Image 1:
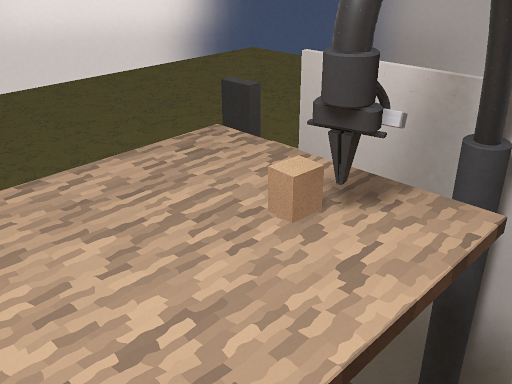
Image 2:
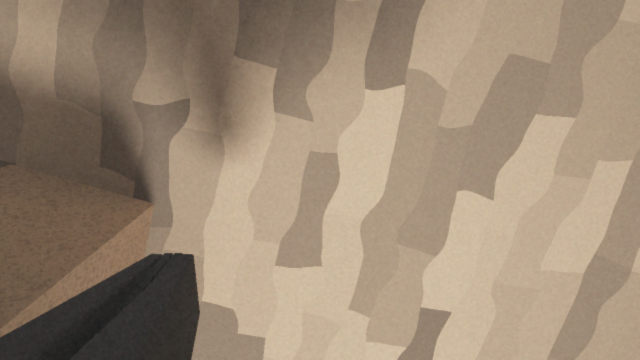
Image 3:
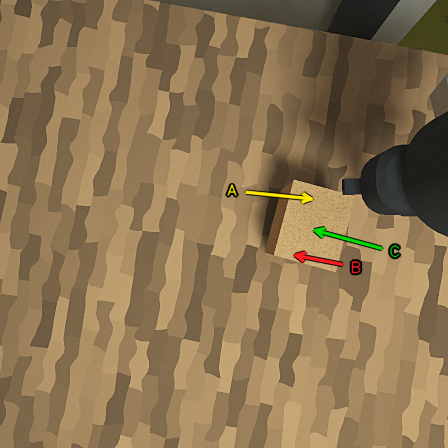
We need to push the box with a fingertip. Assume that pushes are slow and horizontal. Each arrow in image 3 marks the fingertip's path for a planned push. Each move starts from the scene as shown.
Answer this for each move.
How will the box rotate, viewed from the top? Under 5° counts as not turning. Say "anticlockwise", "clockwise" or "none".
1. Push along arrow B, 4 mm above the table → clockwise
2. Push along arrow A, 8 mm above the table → clockwise
